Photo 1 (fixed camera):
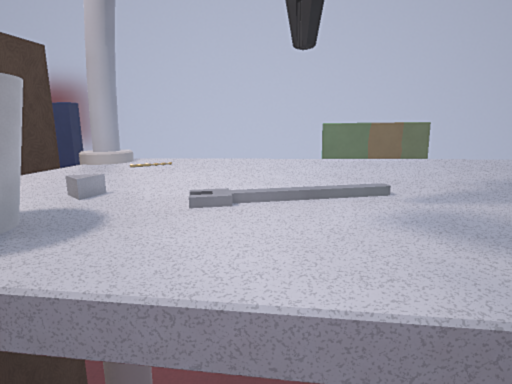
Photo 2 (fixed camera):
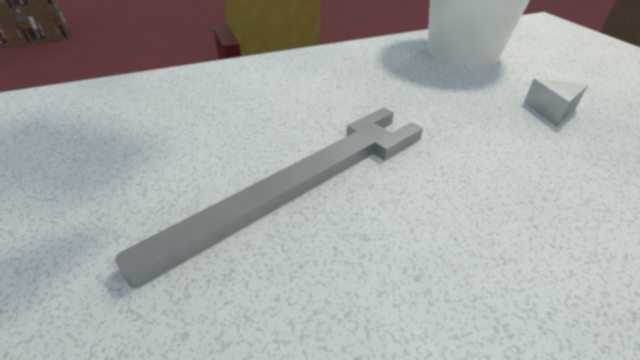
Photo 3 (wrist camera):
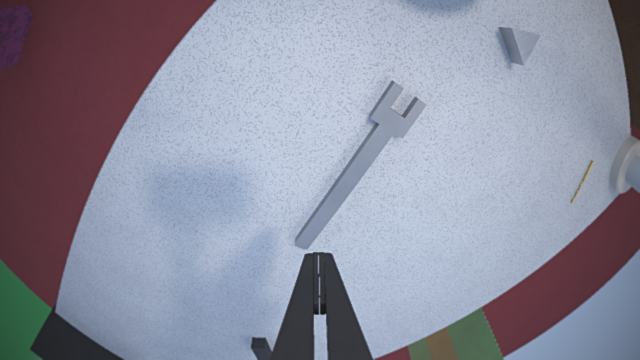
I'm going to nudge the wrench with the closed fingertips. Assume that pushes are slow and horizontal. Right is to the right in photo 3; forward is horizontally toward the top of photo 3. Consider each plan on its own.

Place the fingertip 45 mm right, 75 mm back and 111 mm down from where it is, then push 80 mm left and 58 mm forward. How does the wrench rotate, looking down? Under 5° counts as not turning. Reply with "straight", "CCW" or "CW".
CW

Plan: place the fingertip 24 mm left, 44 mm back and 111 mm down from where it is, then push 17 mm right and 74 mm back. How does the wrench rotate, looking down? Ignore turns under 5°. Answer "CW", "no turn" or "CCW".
CCW

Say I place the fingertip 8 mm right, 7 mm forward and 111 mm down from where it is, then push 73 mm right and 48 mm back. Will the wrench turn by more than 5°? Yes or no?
Yes

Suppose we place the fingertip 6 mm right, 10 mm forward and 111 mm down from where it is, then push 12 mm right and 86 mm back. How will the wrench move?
It slides, and turns counterclockwise by about 20° (seen from above).

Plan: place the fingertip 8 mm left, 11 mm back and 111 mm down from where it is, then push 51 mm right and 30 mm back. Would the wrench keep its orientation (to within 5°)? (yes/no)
no

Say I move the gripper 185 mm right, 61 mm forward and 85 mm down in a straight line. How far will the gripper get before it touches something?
All the way
